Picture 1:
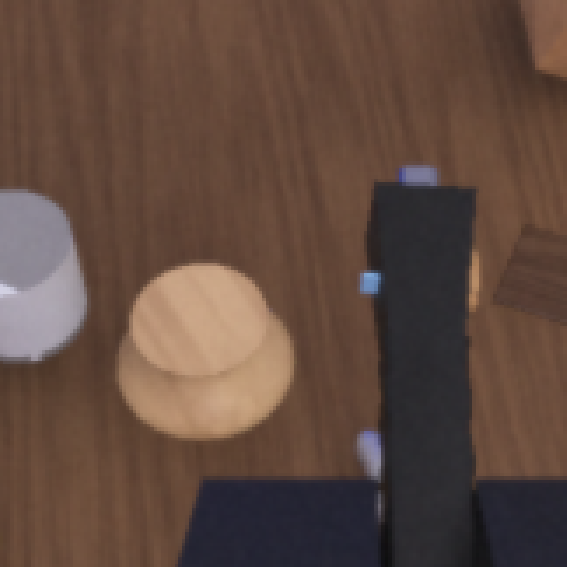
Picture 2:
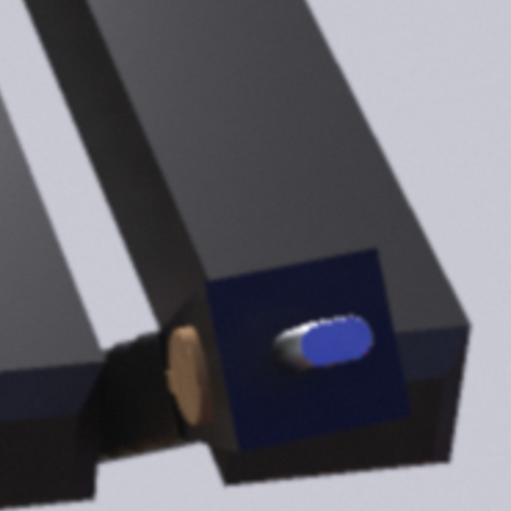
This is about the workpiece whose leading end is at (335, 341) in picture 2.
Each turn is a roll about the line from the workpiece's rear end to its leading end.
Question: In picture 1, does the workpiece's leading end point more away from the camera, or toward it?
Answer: away
